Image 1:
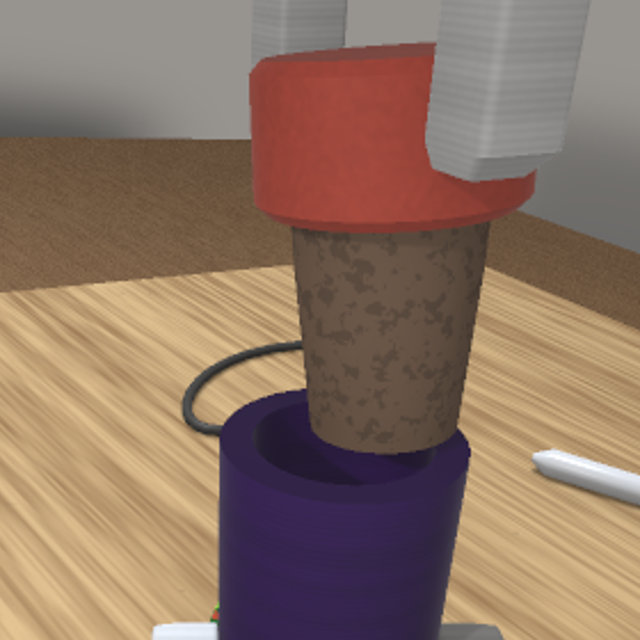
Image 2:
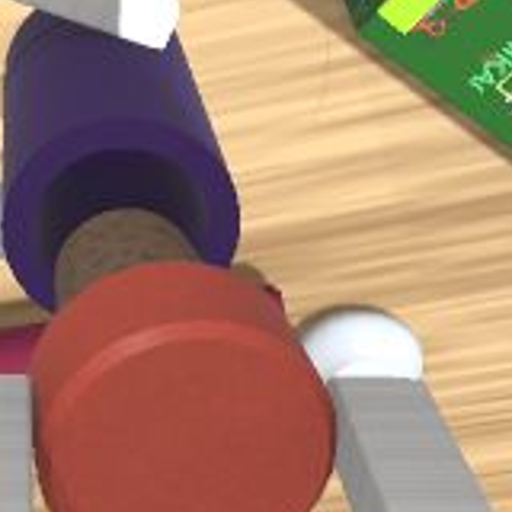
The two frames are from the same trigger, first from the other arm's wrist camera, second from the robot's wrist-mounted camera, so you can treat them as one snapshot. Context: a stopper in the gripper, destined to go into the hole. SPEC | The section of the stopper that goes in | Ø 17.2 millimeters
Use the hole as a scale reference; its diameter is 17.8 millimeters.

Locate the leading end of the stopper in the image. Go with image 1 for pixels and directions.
(383, 422)
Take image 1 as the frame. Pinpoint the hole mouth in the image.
(343, 439)
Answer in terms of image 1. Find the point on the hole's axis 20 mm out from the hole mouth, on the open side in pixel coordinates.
(361, 234)
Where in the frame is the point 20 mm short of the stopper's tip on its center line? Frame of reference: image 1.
(389, 216)
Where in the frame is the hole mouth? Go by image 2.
(120, 228)
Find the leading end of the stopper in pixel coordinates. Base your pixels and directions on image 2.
(124, 273)
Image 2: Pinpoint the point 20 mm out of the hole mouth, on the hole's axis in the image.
(138, 332)
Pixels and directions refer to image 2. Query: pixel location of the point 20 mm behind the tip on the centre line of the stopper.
(159, 374)
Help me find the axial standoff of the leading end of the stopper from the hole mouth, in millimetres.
0.8
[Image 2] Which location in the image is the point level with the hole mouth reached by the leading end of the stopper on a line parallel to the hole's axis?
(123, 269)
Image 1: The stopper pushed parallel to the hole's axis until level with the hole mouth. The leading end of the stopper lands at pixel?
(382, 429)
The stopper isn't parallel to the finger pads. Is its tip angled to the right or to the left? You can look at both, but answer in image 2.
left
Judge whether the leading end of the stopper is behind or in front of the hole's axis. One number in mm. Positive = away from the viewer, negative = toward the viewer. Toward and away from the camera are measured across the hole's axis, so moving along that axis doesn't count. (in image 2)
4.7
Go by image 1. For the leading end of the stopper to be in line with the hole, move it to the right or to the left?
left
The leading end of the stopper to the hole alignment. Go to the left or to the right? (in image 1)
left
